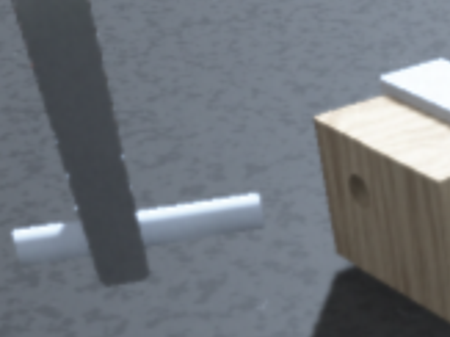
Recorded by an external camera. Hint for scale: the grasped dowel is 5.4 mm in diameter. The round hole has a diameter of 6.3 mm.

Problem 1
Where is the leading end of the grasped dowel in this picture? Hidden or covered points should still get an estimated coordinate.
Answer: (260, 211)
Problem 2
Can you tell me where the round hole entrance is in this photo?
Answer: (359, 192)
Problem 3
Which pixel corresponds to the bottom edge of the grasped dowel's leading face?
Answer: (264, 228)
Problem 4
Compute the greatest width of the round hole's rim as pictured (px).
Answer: 37 px
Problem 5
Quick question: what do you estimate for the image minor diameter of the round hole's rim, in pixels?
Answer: 17 px
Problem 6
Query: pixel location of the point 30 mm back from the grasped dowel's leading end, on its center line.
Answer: (54, 243)
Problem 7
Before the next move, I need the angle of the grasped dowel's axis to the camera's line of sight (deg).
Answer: 86°
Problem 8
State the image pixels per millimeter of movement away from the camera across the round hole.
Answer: 2.7
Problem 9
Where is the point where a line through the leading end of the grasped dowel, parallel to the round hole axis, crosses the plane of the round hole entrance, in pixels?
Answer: (369, 173)
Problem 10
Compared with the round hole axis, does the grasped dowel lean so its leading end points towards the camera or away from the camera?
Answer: towards
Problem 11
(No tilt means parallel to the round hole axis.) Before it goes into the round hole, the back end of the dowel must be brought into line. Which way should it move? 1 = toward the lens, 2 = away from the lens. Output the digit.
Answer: 1
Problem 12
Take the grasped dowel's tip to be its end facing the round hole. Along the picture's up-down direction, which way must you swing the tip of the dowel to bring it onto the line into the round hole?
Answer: Upward
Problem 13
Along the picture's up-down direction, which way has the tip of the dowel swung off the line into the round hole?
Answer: Downward
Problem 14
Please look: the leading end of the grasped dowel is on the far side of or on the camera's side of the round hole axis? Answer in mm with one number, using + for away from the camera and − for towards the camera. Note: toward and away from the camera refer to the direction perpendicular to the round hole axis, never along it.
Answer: -6
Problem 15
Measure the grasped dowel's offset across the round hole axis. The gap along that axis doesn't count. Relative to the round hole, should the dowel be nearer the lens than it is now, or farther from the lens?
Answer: Farther
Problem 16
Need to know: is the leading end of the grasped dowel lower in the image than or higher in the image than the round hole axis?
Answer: higher
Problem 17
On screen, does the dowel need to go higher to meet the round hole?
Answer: No
